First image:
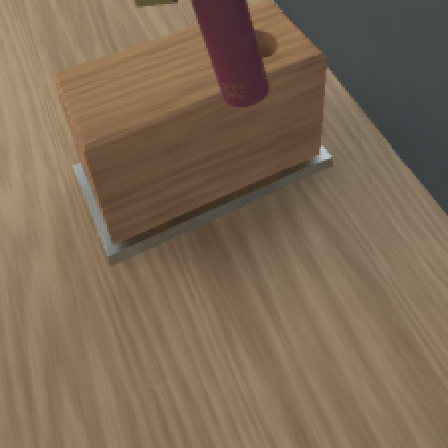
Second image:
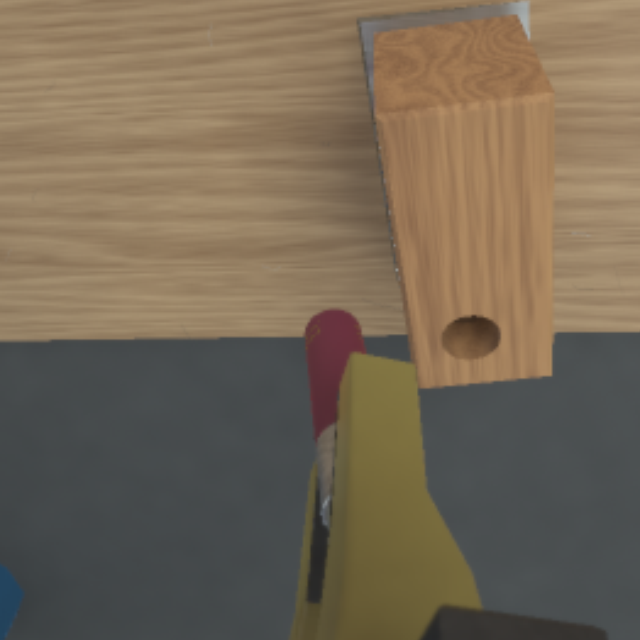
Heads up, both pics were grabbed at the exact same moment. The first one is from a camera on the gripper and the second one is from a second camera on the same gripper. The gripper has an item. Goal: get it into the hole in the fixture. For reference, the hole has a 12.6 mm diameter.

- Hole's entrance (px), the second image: [470, 338]
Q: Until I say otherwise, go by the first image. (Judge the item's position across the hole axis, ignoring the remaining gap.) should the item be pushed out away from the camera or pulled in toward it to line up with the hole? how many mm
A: pushed out away from the camera, 31 mm
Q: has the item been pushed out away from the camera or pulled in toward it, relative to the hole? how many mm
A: pulled in toward the camera, 31 mm
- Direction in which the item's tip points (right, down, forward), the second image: [-0.15, -0.45, 0.88]
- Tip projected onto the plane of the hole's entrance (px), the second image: [335, 292]
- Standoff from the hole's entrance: 12 mm
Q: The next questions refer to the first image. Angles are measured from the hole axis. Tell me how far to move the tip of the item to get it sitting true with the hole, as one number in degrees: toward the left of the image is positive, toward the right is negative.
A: 11°
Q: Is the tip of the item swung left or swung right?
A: It's swung right.
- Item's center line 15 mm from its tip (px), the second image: [340, 380]
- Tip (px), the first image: [246, 92]
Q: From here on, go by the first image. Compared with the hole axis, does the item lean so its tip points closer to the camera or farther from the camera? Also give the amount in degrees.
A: Closer, 4 degrees
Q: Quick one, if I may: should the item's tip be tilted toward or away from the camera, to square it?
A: Away
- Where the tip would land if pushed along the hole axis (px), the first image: [247, 128]
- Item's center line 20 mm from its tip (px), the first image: [224, 18]
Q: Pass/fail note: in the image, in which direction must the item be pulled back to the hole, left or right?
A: Right
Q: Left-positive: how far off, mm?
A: 3 mm
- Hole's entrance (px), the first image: [254, 44]
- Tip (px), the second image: [332, 332]
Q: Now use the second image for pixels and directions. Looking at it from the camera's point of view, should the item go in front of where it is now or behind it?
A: behind
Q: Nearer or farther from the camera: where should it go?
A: farther
